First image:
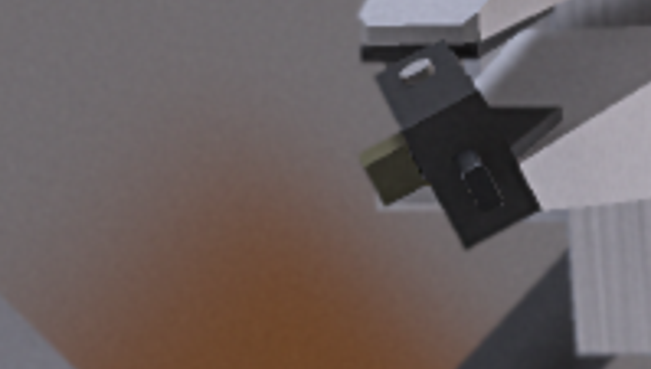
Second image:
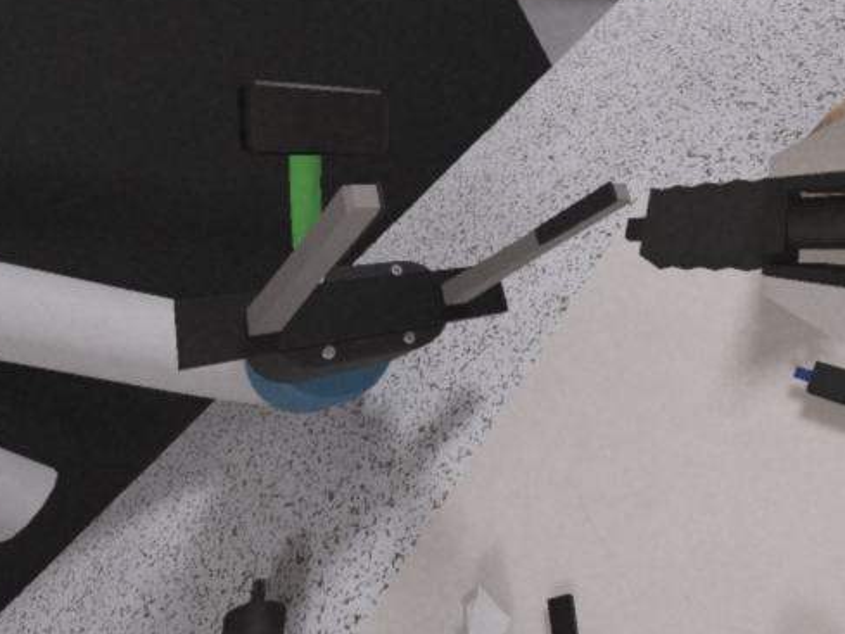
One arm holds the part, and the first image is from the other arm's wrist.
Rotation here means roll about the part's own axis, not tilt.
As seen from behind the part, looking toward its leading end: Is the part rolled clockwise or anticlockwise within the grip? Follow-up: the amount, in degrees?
Clockwise, 22.3°
